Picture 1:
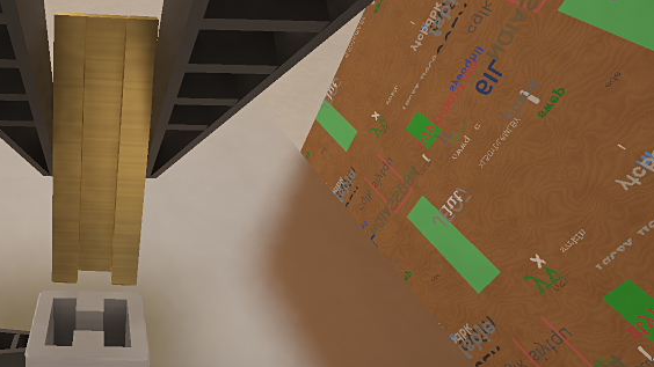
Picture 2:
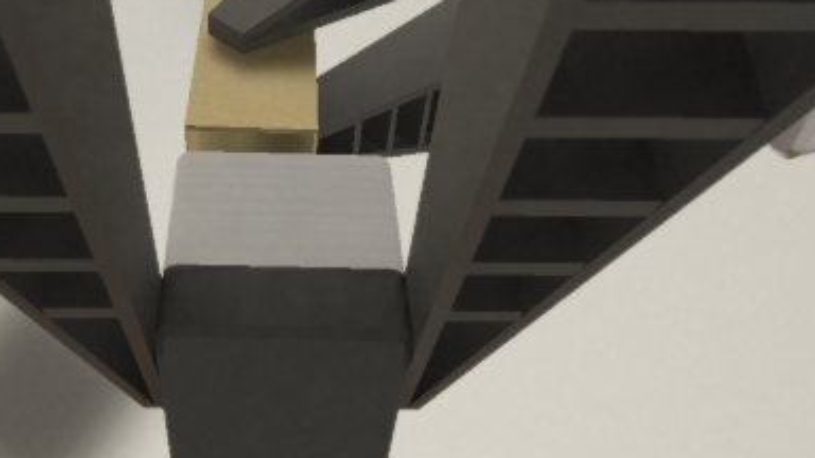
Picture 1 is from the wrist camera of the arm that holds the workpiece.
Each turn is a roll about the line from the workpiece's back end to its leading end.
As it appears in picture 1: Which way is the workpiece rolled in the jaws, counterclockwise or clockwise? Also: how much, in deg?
0°
